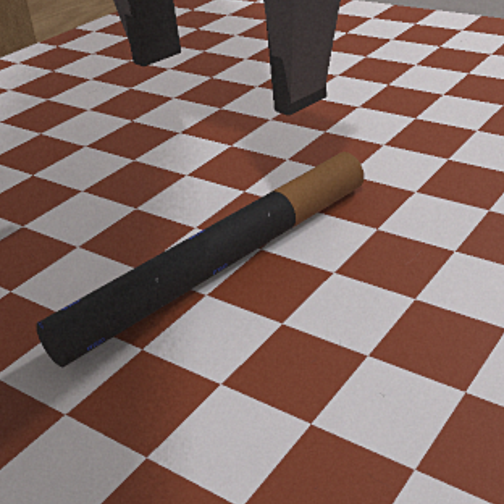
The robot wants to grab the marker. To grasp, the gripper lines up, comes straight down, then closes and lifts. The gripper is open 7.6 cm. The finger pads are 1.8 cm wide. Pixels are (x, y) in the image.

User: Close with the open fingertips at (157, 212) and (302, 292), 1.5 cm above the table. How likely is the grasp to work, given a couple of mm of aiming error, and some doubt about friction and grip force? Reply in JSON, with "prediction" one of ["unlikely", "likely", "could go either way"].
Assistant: {"prediction": "unlikely"}
